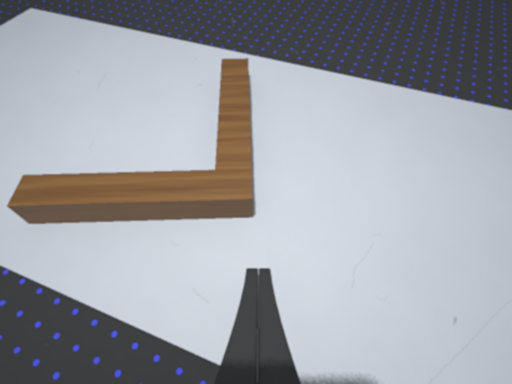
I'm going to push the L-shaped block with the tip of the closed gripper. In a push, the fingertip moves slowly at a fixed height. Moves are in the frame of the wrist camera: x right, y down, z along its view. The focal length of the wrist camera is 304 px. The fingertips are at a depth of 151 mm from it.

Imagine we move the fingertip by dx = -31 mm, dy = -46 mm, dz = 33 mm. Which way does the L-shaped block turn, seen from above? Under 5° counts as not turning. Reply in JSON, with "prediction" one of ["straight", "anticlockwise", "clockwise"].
{"prediction": "straight"}
